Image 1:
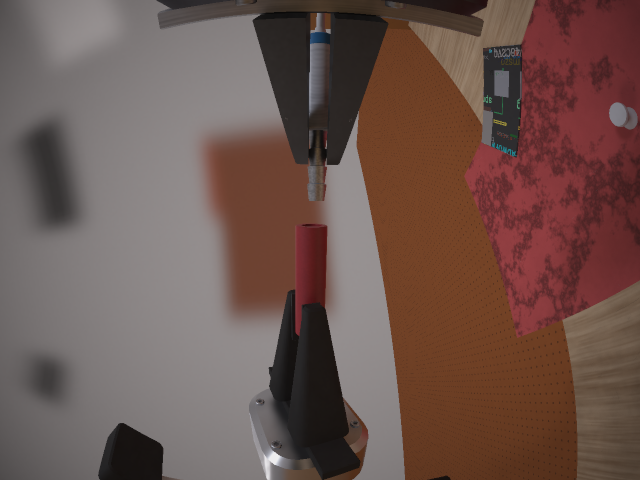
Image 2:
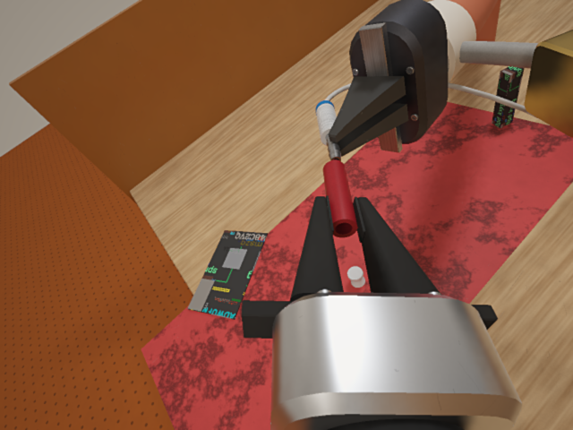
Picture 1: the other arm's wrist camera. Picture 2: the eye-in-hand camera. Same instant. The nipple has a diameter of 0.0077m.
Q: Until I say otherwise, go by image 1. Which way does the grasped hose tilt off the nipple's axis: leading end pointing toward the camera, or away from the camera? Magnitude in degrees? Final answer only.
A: Toward, 1°

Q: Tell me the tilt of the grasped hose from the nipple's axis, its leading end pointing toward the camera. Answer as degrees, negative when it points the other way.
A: 1

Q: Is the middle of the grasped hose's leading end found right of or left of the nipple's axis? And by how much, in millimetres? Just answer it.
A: Left, 1.8 mm

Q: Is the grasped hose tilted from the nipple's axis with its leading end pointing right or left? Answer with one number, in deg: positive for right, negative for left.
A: 0

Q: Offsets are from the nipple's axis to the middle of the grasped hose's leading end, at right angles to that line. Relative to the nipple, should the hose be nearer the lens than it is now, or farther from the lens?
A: Nearer

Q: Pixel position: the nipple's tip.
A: (316, 200)

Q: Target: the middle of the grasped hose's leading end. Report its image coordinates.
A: (311, 225)

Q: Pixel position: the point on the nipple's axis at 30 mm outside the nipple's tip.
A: (314, 274)

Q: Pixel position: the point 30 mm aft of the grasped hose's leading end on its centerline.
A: (310, 294)

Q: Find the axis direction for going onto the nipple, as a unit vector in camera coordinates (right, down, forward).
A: [0.02, -0.99, -0.15]

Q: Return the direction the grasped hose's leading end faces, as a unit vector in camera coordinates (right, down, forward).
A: [0.02, -0.99, -0.17]

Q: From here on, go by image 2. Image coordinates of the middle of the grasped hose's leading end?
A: (333, 169)

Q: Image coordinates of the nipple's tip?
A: (336, 160)

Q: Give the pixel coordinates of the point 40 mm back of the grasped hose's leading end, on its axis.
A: (341, 217)

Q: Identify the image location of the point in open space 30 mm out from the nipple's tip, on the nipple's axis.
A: (342, 192)

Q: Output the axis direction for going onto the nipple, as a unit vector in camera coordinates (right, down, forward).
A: [0.00, -0.68, 0.73]

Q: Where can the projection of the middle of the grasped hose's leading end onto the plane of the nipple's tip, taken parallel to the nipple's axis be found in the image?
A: (331, 159)

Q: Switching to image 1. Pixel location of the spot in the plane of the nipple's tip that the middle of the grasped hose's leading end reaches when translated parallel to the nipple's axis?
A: (312, 200)
